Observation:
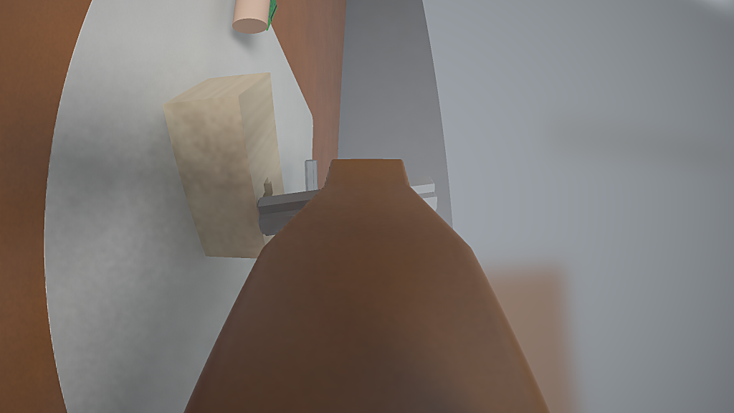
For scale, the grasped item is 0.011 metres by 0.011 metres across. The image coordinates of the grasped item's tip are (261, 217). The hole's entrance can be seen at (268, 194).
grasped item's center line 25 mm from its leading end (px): (340, 206)
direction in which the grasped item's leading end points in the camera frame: [-0.99, 0.13, -0.08]
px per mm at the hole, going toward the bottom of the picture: 2.9
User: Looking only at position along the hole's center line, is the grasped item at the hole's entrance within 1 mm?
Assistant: yes
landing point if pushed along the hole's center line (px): (258, 217)
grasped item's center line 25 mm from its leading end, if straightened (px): (341, 217)
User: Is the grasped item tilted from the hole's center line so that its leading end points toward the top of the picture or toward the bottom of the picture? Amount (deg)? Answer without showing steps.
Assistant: down, 8°
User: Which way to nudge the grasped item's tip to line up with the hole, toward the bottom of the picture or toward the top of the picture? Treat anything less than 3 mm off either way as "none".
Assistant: up
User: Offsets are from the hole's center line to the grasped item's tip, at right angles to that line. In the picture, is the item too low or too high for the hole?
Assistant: It's too low in the picture.
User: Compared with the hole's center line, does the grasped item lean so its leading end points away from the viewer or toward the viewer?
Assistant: toward
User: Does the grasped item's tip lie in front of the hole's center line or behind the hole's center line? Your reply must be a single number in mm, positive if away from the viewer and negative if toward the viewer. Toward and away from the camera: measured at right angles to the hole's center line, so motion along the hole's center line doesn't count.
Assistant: -10.9
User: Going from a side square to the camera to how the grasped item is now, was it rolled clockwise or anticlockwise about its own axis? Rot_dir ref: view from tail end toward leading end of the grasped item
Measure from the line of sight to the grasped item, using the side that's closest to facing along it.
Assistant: anticlockwise
